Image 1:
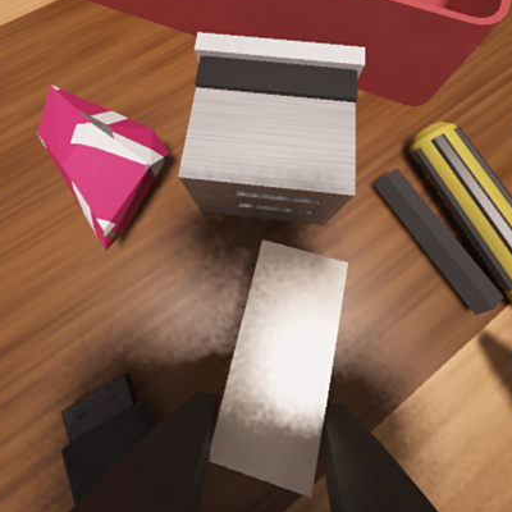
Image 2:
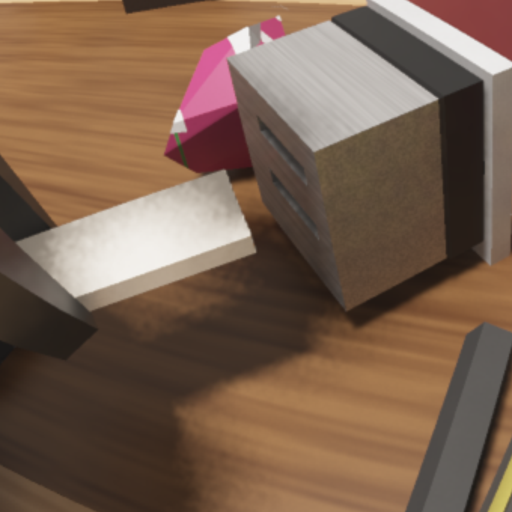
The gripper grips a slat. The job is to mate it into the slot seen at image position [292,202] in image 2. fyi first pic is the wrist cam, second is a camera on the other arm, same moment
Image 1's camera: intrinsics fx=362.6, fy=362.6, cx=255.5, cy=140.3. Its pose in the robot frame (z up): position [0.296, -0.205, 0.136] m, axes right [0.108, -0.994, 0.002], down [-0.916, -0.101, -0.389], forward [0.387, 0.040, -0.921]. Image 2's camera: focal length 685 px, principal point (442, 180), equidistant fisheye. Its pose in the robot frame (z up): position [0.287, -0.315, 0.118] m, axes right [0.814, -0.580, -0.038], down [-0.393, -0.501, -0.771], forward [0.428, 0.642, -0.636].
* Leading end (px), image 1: (304, 251)
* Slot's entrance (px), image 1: (275, 208)
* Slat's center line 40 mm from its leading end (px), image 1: (267, 433)
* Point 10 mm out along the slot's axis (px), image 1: (272, 242)
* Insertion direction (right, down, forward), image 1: [0.11, -0.92, 0.39]
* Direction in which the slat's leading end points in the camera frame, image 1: [0.26, -0.89, 0.38]
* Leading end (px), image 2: (239, 208)
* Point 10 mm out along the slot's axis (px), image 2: (250, 221)
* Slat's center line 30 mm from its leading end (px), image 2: (90, 260)
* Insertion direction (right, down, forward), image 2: [0.81, -0.39, 0.43]
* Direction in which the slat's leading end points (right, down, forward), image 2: [0.89, -0.31, 0.33]
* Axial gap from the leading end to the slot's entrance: 13.0 mm
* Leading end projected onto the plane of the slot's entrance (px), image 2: (300, 180)
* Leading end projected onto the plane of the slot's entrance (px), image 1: (306, 203)
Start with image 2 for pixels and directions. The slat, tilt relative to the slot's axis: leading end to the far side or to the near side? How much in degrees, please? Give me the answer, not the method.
Near side, 7°
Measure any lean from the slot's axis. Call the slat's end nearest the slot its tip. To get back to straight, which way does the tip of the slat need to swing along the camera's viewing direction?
Away from the camera
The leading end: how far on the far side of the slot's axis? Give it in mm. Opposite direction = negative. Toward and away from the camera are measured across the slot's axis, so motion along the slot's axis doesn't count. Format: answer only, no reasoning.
-13.4
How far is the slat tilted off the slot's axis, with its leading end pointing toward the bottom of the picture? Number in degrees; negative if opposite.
6
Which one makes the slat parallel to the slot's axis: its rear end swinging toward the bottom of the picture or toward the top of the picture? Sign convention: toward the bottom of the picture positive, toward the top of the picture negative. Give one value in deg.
6
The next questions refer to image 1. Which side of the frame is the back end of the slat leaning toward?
Left
